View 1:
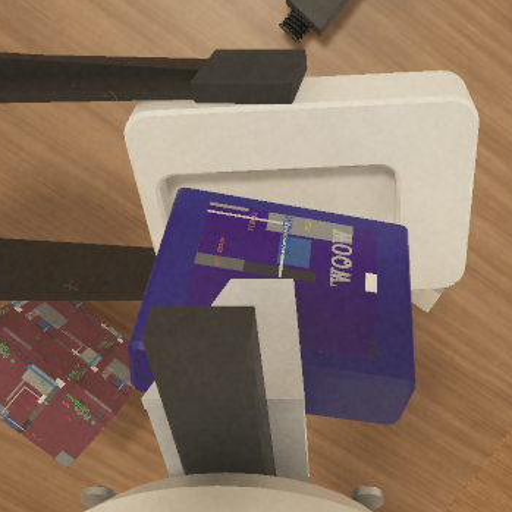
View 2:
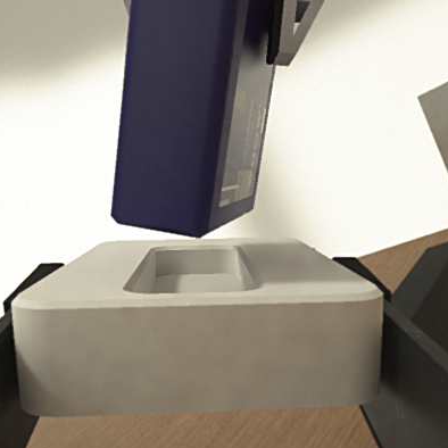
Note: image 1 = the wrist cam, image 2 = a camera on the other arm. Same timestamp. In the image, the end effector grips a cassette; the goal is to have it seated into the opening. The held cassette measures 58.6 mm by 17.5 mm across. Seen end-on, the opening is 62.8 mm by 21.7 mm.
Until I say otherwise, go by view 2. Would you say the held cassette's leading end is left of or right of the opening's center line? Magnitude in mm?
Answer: Right, 0.4 mm
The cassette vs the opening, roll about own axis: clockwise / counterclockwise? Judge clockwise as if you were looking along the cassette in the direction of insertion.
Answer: Clockwise
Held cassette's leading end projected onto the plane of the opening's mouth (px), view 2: (197, 260)
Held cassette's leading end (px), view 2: (196, 216)
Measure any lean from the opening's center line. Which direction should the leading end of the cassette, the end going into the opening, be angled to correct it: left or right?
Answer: right
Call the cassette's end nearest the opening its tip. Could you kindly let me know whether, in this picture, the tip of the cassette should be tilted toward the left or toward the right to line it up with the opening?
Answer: The tip should be tilted toward the right.
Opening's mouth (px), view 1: (280, 208)
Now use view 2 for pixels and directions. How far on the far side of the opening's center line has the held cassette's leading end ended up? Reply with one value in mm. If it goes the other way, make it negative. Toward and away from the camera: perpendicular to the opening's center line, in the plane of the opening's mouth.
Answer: 3.3
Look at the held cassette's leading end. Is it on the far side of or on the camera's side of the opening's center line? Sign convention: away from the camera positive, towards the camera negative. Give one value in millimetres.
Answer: 3.3
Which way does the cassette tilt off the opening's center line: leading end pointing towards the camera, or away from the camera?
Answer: Away
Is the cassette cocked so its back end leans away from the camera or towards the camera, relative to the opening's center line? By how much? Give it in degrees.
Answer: Towards, 4 deg
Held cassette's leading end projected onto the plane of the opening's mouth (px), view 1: (293, 209)
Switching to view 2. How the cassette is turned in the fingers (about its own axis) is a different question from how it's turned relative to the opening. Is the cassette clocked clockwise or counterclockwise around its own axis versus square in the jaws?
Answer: Clockwise
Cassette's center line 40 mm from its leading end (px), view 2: (222, 19)
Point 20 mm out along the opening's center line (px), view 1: (276, 251)
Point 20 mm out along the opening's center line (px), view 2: (192, 167)
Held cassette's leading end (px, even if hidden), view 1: (291, 228)
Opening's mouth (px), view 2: (195, 262)
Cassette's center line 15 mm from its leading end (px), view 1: (286, 270)
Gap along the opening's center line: 9.6 mm
